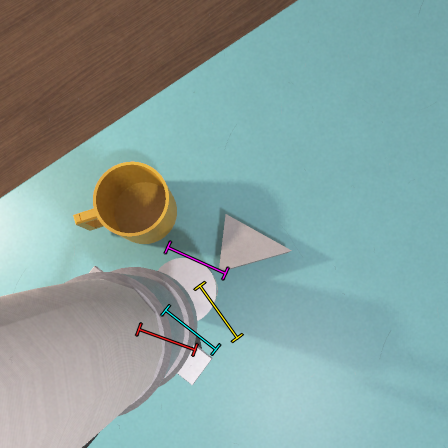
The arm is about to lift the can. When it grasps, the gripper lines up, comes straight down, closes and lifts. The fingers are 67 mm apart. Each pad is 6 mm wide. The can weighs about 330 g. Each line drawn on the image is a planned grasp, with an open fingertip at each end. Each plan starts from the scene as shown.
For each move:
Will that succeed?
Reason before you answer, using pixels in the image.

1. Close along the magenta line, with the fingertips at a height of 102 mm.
Open fingertips: [167, 247] and [225, 273]
Way in: clear.
The fingers overlap it by 20 mm from their tips.
They meet a corner or a slope.
That's too steep for friction to hold.
Answer: No

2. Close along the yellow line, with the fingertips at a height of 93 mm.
Open fingertips: [199, 285] and [237, 338]
Way in: a finger hits the can at [196, 286].
Answer: No
